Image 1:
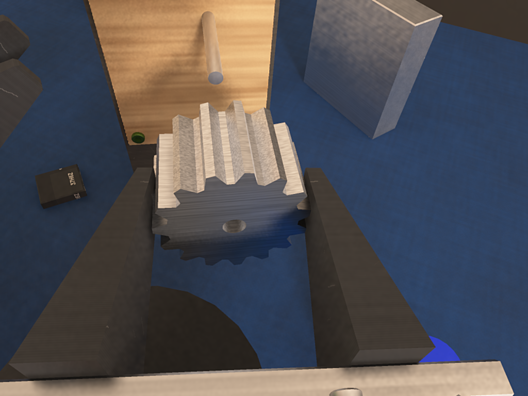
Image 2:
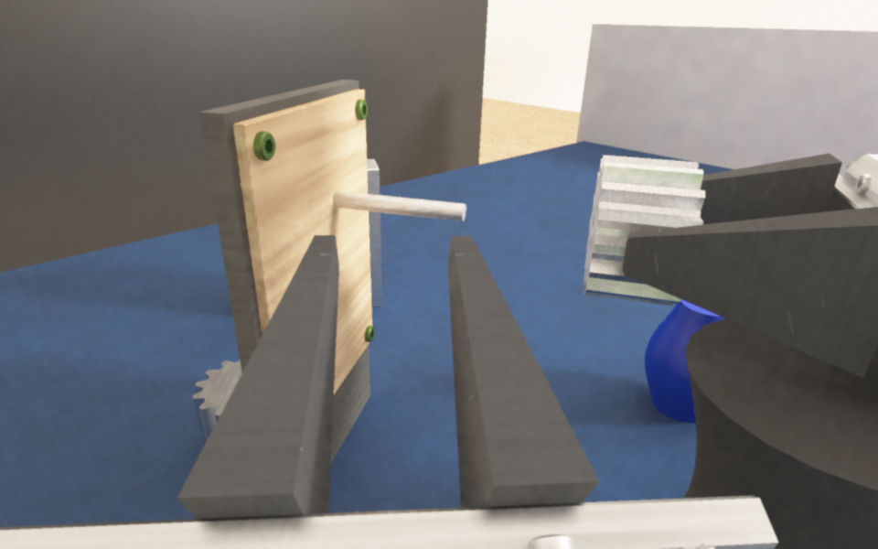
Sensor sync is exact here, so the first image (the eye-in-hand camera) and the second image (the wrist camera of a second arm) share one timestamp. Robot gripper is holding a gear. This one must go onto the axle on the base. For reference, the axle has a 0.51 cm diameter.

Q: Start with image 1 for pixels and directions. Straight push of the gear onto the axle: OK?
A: Yes. It's lined up and straight, so slide it straight on.

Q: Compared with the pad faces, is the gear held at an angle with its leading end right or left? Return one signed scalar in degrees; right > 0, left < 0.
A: -5.3

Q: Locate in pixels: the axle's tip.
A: (215, 78)

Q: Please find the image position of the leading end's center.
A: (225, 156)

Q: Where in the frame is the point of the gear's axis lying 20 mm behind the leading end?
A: (233, 215)

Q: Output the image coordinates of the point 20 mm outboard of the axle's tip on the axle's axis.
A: (220, 117)

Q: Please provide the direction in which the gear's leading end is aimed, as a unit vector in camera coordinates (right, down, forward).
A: [-0.15, -0.78, 0.61]

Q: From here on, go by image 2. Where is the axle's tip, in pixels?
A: (464, 212)

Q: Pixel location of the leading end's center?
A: (592, 225)

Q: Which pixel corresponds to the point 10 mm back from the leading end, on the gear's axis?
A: (630, 229)

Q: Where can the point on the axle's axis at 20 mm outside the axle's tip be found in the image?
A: (533, 219)

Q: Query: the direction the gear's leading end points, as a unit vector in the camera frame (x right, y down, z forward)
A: [-0.97, -0.13, 0.21]

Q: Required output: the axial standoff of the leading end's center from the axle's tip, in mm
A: 36.3 mm

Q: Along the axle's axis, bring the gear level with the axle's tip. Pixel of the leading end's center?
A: (464, 212)

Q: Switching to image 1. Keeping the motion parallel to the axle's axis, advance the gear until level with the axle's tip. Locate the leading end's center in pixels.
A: (215, 77)
